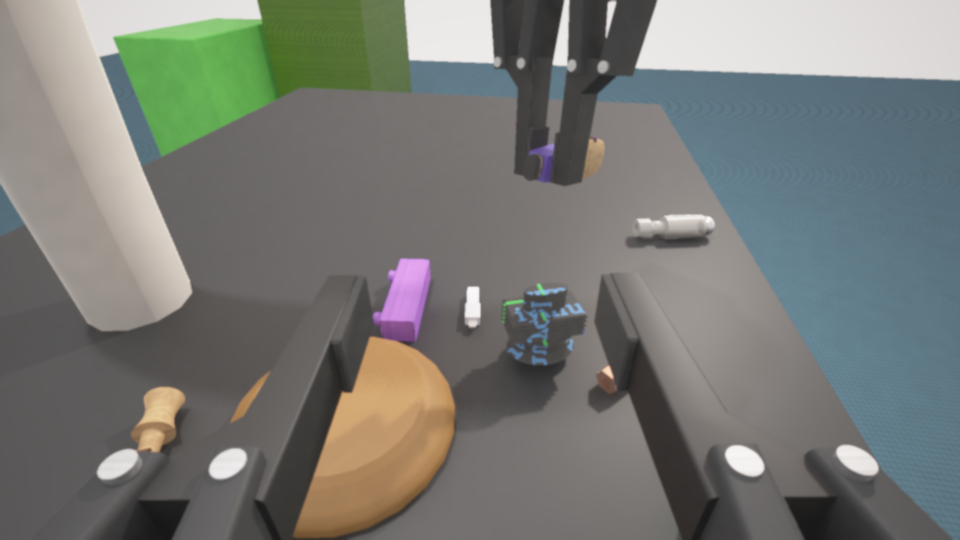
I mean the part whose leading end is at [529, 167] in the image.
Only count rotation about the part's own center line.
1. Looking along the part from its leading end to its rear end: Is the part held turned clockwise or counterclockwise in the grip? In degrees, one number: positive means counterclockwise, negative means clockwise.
-4.3
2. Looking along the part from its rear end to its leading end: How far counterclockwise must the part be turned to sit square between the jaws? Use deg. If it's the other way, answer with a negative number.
-4.3
